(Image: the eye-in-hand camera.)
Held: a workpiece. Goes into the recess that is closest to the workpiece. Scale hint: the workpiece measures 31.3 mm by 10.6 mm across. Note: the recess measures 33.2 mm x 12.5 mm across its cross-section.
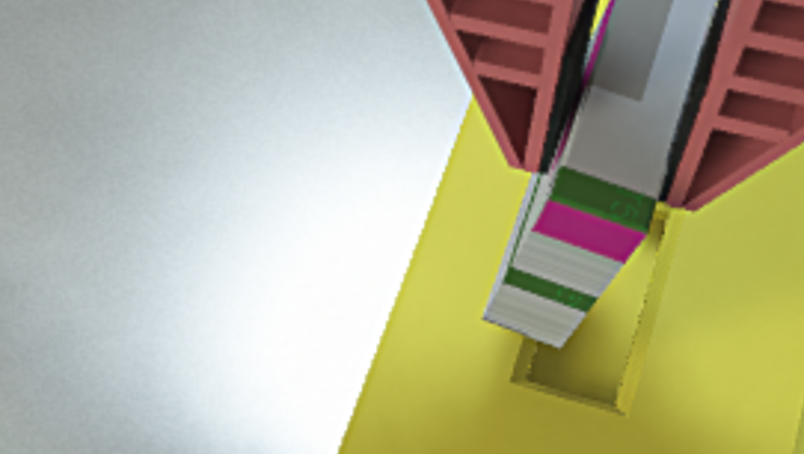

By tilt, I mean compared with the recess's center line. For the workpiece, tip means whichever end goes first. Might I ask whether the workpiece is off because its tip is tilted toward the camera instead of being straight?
No

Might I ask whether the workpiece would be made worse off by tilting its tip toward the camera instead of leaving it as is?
No

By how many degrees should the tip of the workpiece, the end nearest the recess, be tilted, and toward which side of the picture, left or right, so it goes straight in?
9.5° to the right

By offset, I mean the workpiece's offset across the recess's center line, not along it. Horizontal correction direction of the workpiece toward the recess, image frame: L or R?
R

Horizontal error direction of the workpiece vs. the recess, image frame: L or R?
L

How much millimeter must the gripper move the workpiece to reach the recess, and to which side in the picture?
8 mm to the right
